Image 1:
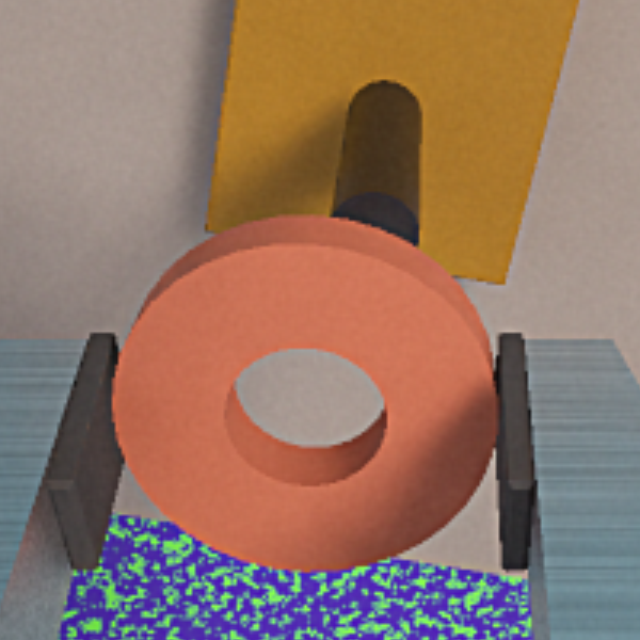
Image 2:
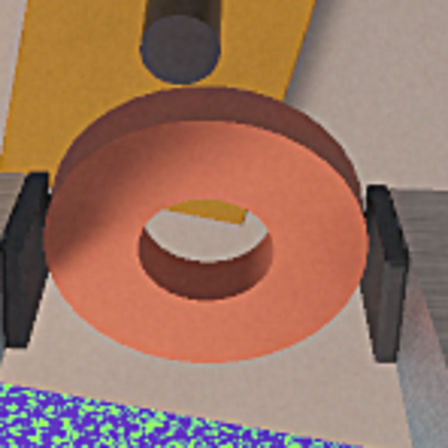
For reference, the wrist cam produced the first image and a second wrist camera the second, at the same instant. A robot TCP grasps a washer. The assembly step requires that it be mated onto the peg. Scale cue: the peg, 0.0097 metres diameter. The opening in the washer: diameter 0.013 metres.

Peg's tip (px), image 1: (374, 234)
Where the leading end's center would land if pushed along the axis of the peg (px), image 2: (213, 56)
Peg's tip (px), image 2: (180, 50)
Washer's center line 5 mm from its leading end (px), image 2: (205, 246)
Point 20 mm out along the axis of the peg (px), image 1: (365, 329)
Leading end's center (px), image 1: (312, 382)
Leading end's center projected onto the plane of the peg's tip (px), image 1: (335, 228)
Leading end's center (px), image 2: (207, 212)

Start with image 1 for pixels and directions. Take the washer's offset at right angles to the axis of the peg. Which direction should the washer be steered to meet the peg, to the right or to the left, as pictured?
It should be steered to the right.

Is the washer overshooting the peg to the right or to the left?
left
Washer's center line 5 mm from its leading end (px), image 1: (306, 414)
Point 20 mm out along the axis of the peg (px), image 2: (171, 148)
